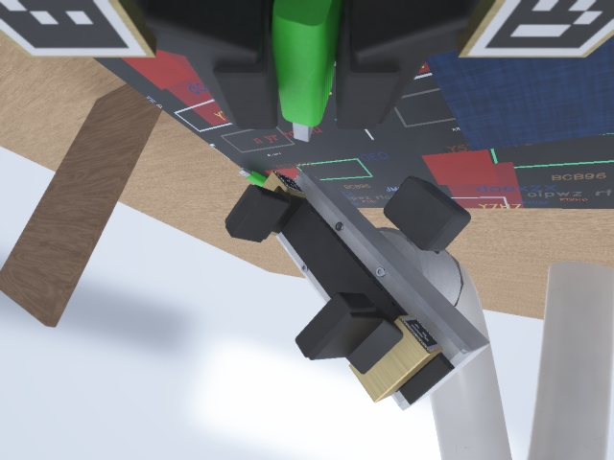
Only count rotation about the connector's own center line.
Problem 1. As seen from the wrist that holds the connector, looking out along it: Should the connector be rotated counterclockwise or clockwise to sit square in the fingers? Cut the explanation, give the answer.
counterclockwise
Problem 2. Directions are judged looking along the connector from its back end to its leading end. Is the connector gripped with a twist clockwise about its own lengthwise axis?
yes
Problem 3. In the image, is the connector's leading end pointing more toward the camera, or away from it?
away
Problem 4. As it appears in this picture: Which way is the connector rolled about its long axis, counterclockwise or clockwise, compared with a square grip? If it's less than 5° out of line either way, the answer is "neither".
clockwise
